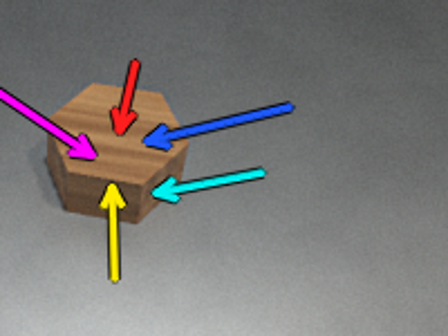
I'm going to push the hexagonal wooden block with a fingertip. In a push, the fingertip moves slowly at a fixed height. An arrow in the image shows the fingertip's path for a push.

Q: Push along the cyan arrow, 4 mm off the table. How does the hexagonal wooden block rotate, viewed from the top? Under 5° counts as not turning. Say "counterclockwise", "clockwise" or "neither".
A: clockwise
